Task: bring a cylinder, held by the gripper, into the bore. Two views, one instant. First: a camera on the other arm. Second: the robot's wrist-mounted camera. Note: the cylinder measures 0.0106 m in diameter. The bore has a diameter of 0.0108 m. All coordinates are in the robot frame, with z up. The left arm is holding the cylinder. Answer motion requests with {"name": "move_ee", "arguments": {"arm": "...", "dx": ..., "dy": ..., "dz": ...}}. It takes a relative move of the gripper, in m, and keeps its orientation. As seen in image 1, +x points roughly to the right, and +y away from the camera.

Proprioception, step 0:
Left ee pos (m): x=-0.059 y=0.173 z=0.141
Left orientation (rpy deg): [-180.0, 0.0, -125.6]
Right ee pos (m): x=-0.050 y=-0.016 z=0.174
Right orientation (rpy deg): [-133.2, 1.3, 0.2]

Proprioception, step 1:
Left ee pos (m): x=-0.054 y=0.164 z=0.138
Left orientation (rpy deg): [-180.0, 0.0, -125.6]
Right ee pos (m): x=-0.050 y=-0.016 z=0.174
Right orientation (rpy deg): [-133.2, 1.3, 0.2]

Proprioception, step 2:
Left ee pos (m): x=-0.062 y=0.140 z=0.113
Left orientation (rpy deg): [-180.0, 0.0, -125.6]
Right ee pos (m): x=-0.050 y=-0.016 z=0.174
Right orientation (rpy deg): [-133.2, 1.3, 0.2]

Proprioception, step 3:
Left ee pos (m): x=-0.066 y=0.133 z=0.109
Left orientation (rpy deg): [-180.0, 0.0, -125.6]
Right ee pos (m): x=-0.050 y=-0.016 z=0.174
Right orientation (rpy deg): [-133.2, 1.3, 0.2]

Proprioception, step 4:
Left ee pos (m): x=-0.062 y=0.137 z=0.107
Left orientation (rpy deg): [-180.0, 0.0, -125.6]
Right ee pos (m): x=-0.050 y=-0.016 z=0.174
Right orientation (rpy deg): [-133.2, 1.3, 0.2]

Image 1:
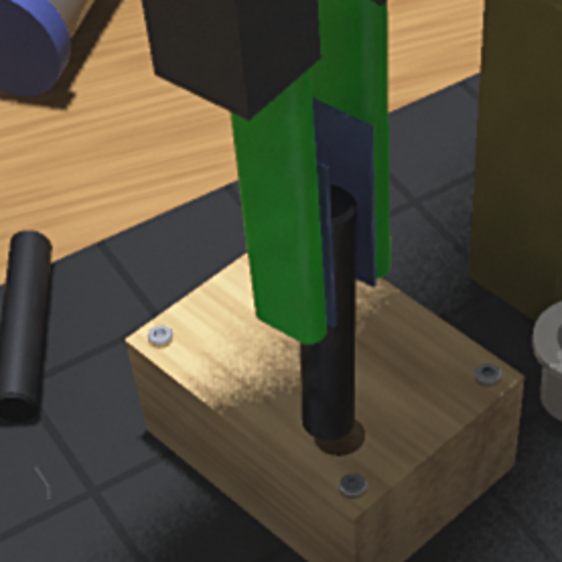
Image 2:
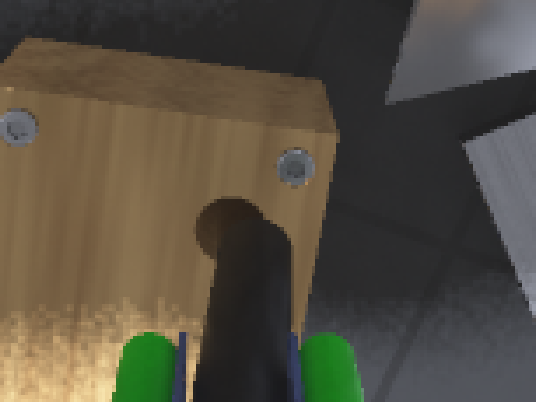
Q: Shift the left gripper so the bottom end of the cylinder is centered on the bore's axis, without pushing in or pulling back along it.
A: {"name": "move_ee", "arguments": {"arm": "left", "dx": 0.002, "dy": 0.003, "dz": 0.000}}
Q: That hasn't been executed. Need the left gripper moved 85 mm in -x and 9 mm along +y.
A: {"name": "move_ee", "arguments": {"arm": "left", "dx": -0.085, "dy": 0.009, "dz": 0.000}}
